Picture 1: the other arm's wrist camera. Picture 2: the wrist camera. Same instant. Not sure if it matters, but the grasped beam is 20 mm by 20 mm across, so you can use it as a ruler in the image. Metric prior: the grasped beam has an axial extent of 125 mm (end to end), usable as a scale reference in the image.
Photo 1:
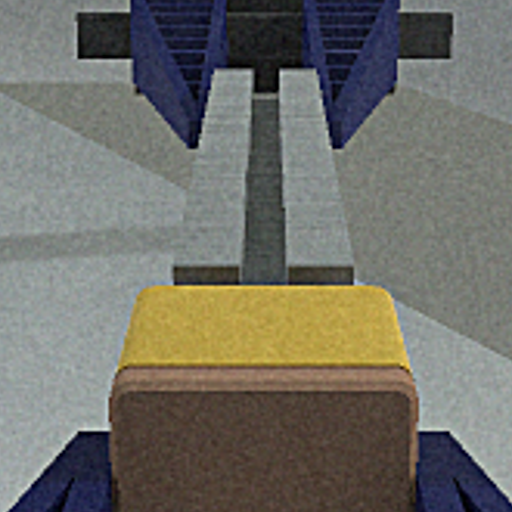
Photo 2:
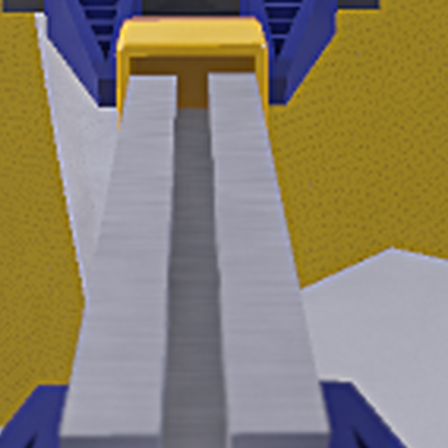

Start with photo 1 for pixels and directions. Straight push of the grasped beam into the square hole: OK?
Yes. It's lined up and straight, so guide it straight in.
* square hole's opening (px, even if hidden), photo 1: (263, 403)
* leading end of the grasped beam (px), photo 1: (263, 350)
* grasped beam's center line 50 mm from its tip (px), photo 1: (264, 225)
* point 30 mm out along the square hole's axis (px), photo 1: (263, 305)
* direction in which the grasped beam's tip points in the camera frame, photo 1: [0.00, 0.31, -0.95]
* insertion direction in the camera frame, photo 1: [0.00, 0.31, -0.95]
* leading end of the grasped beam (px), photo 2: (193, 135)
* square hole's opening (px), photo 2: (192, 117)
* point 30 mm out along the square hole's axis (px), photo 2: (193, 165)
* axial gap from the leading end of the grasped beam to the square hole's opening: 14 mm
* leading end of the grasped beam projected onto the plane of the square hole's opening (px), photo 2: (192, 114)
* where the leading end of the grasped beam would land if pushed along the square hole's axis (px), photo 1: (263, 400)
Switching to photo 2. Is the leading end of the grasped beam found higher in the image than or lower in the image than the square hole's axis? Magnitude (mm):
0 mm
